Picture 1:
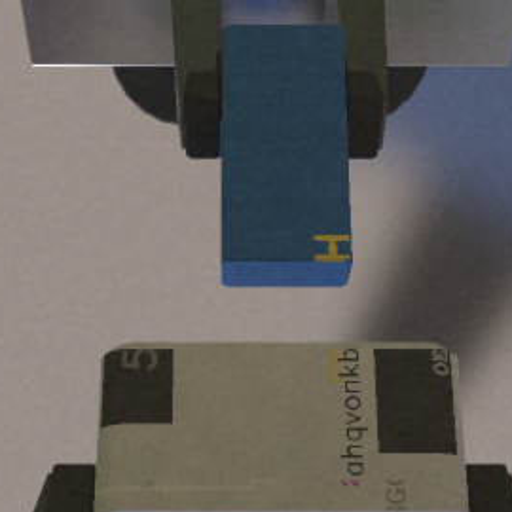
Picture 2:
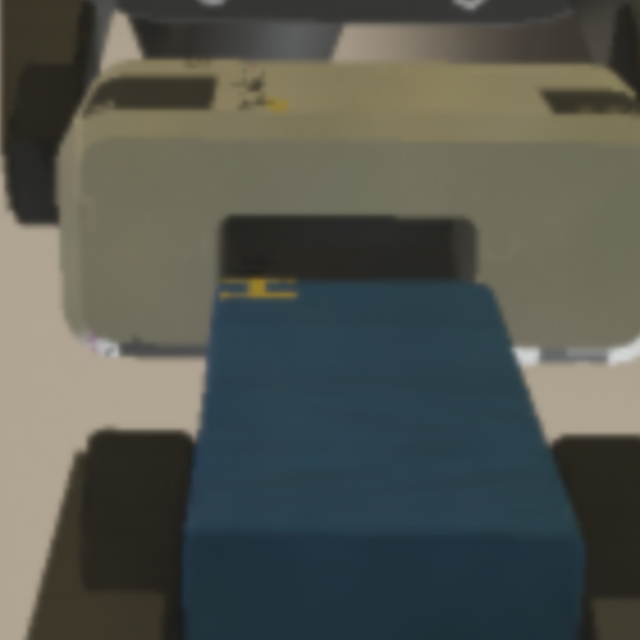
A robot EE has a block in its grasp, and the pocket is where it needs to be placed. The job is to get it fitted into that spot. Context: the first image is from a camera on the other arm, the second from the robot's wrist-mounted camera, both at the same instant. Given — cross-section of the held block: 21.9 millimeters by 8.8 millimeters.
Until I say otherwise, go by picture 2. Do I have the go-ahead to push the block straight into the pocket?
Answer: Yes. It's lined up and straight, so push it straight in.
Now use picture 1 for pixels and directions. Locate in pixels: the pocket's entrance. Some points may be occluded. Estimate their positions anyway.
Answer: (287, 374)
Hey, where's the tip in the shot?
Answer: (285, 274)
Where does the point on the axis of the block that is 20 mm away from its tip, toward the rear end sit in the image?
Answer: (283, 172)
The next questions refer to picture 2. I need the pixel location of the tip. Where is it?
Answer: (353, 333)
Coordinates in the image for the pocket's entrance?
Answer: (346, 269)
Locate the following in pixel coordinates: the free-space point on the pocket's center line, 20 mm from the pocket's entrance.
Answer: (354, 341)
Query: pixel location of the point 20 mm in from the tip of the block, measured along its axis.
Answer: (363, 424)
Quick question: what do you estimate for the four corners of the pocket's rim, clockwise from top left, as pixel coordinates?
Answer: (216, 213), (479, 216), (473, 324), (216, 320)
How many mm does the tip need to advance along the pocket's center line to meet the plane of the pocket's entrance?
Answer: 18.1 mm
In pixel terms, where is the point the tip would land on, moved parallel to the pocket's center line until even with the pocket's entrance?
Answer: (346, 269)
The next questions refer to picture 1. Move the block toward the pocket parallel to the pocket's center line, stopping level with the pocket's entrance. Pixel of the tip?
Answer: (287, 374)
